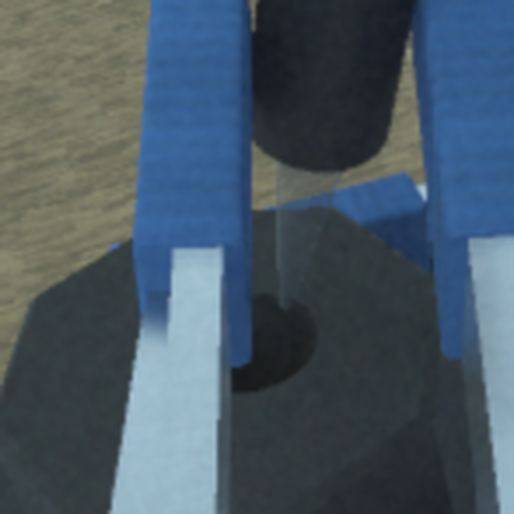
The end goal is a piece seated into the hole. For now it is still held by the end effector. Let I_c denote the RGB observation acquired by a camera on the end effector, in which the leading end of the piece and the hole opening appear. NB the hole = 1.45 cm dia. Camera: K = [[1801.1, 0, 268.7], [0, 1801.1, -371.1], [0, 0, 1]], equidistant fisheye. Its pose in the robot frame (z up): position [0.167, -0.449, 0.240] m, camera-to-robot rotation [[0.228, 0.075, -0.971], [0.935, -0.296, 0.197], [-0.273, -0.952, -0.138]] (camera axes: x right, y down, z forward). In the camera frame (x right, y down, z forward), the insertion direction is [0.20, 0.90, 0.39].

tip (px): (285, 303)
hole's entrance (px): (251, 342)
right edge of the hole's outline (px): (316, 323)
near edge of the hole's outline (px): (264, 389)
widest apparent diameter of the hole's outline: 137 px
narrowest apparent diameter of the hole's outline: 94 px
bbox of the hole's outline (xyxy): [184, 294, 318, 392]
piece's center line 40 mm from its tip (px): (331, 26)
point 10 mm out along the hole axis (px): (230, 277)
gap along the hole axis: 2.8 mm
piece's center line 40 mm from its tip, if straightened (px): (200, 5)

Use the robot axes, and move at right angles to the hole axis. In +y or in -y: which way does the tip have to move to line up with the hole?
-y

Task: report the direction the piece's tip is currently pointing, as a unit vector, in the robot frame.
[-0.43, -0.25, -0.87]

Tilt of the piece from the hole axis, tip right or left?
left

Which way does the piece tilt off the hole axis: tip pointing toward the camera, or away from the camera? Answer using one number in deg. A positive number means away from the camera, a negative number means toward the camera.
9

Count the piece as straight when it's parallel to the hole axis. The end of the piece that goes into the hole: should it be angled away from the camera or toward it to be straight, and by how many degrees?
Toward the camera, 9°

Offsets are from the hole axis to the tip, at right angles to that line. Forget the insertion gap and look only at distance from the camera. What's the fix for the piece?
Move it toward the camera.

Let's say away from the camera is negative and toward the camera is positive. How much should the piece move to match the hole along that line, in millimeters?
+1.4 mm
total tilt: 18 deg
